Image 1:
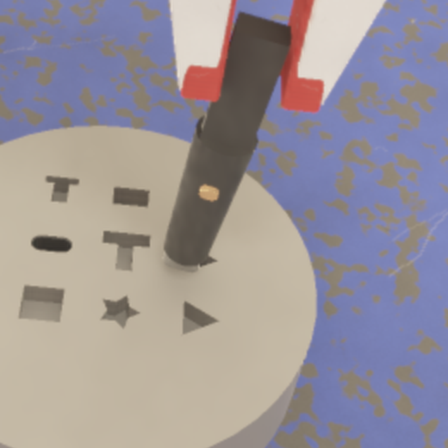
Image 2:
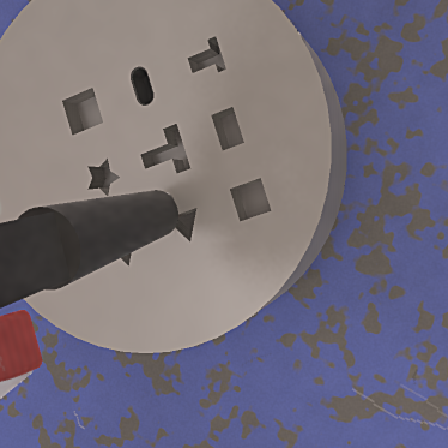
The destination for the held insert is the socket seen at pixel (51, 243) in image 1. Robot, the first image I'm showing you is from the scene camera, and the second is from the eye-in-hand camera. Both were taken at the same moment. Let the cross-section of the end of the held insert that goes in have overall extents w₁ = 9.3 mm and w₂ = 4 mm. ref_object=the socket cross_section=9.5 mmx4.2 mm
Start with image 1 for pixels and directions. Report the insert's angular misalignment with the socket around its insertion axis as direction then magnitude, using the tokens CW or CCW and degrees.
CW 7
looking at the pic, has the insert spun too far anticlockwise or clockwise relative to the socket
clockwise
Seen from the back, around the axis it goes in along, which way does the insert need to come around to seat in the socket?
Counterclockwise
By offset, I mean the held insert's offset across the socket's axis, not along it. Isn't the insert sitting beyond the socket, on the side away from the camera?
No
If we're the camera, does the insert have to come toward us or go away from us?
away from us
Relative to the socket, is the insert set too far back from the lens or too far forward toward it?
Too far forward toward the lens, 3.0 mm.
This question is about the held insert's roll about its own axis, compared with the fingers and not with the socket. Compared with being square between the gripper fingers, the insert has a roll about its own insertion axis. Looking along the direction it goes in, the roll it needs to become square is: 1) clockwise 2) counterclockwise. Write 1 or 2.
2
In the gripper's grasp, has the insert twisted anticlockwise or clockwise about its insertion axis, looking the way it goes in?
Clockwise
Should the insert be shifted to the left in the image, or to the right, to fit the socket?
It should be shifted to the left.
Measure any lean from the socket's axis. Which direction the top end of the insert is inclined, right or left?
It is inclined to the right.
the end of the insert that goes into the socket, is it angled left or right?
left
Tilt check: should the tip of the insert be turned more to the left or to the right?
right
